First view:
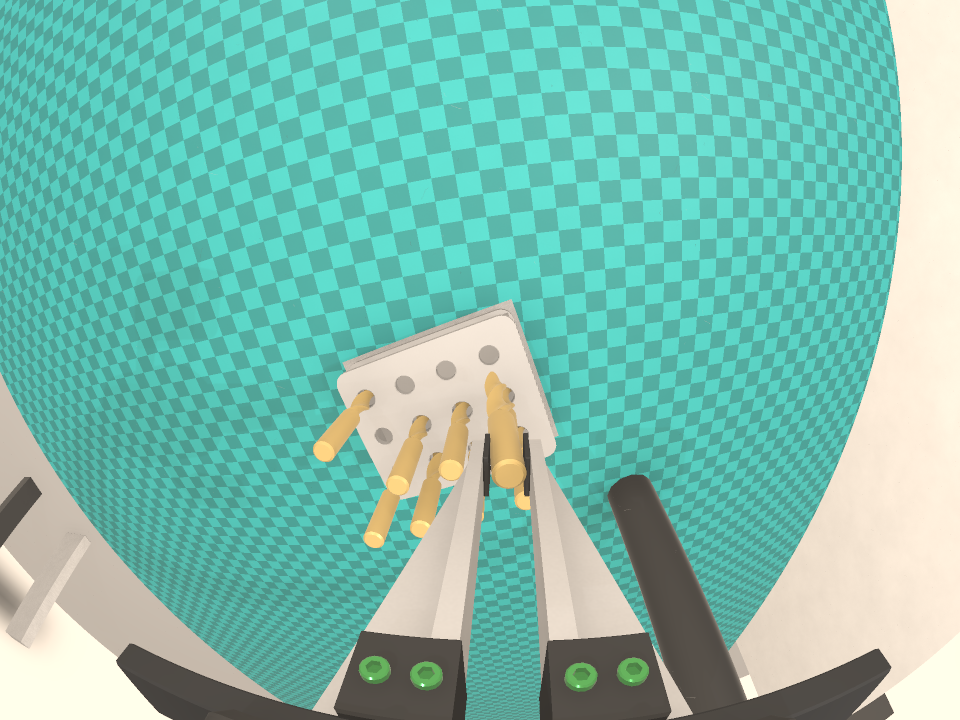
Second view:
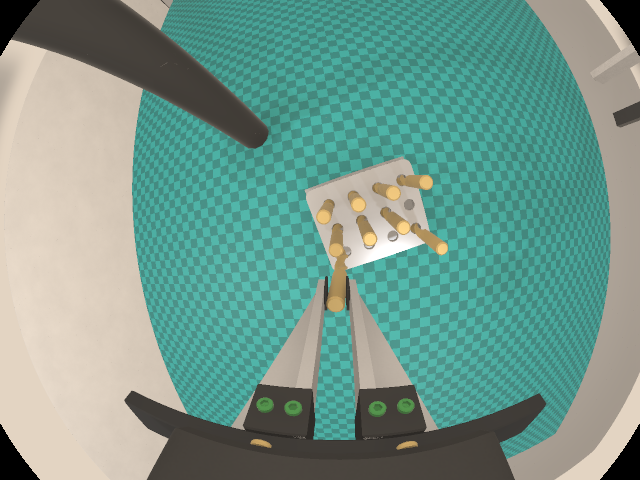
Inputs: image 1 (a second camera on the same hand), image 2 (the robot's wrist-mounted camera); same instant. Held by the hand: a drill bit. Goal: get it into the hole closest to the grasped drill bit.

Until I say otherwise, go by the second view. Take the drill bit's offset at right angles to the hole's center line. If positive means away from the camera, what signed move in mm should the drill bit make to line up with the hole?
+7.3 mm

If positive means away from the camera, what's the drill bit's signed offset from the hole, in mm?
-7.3 mm

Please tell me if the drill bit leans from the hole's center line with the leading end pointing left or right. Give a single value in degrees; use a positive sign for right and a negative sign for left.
3

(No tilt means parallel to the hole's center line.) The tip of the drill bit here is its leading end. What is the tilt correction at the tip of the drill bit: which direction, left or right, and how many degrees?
Left, 3°
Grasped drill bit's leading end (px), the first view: [494, 380]
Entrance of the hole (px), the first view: [489, 355]
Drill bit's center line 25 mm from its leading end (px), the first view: [497, 397]
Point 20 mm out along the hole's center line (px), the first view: [488, 365]
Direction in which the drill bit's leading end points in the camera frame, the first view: [-0.01, -0.28, 0.96]
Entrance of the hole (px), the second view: [345, 251]
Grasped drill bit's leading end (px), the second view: [343, 252]
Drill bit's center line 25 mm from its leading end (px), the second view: [341, 262]
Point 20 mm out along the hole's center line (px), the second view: [346, 258]
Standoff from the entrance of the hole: 23.3 mm
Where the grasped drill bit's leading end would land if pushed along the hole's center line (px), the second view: [343, 245]
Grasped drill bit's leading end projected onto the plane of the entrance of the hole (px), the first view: [494, 367]
